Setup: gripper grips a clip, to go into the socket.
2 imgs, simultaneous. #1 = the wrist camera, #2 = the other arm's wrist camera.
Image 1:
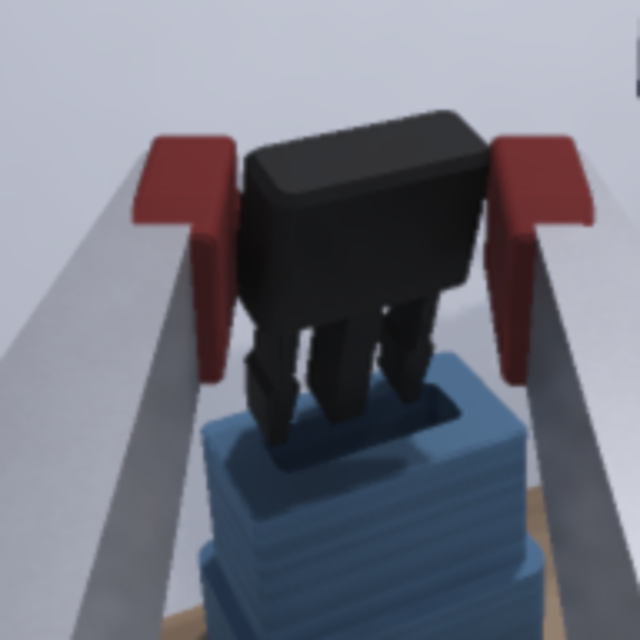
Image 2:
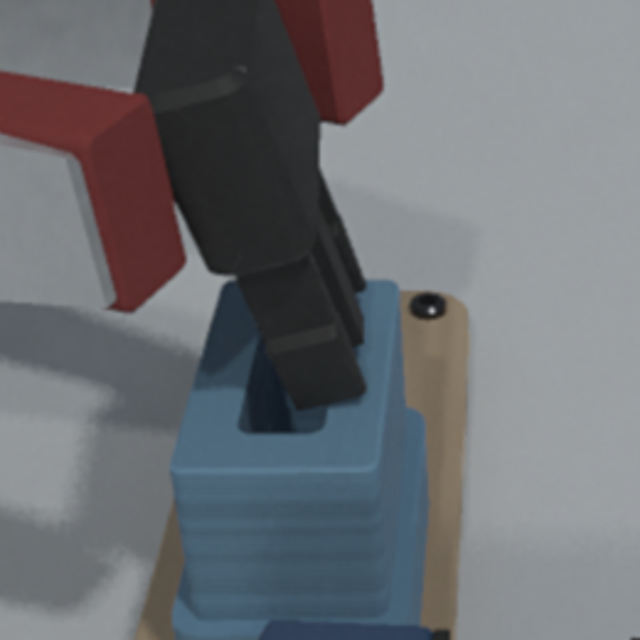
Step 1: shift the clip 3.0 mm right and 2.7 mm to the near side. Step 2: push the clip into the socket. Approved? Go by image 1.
Not yet. Swing the clip's tail end 9° left and 12° to the far side, pivoting on its bottom. Twist it 4° clockwise, as seen from its tail end. Then make that move, and push it straight in.
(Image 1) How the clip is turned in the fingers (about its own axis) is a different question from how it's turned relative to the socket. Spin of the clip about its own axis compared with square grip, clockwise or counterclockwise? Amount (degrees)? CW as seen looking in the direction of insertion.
Counterclockwise, 28°
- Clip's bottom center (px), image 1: x=333, y=402
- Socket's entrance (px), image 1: x=362, y=425
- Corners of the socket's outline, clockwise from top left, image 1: x=256, y=434, x=433, y=380, x=467, y=416, x=282, y=476
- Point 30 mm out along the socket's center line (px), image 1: x=348, y=180
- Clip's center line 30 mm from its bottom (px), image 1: x=367, y=190
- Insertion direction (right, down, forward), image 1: [0.05, 0.92, 0.38]
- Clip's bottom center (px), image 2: x=332, y=342
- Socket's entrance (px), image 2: x=293, y=365
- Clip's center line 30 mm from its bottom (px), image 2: x=217, y=75
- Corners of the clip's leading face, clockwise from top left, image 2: x=302, y=295, x=366, y=279, x=366, y=394, x=296, y=412
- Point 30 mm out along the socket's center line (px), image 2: x=263, y=78
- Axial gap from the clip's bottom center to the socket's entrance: 1.4 mm
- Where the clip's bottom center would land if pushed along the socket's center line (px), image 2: x=333, y=355
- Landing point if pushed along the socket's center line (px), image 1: x=334, y=412
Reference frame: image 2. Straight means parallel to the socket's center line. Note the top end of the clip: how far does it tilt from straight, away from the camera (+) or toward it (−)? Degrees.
-2°
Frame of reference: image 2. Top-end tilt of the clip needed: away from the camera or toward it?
The top end needs tilting 2° away from the camera.
